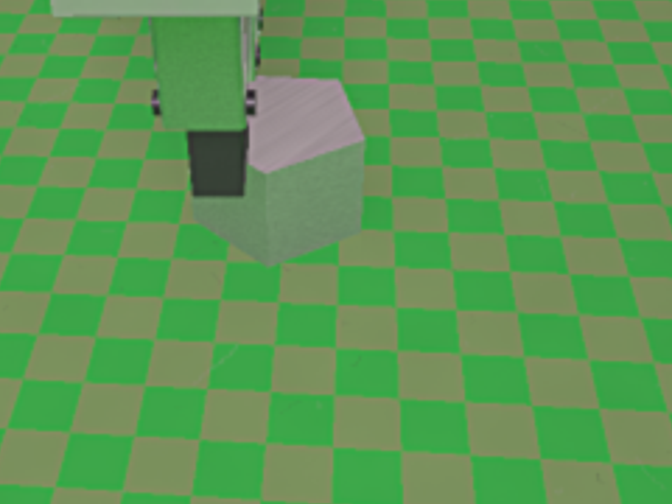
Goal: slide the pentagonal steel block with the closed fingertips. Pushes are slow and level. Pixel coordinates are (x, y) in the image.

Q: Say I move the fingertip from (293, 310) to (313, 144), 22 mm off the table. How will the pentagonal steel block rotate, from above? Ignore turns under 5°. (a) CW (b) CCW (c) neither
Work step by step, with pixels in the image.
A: In the image, it goes mostly up.
The center of mass is at (278, 164). Projected to the push's height, it's at (278, 137).
The push's line passes right of the center of mass.
Pushing up, right of the center of mass, turns it counterclockwise.
Answer: b
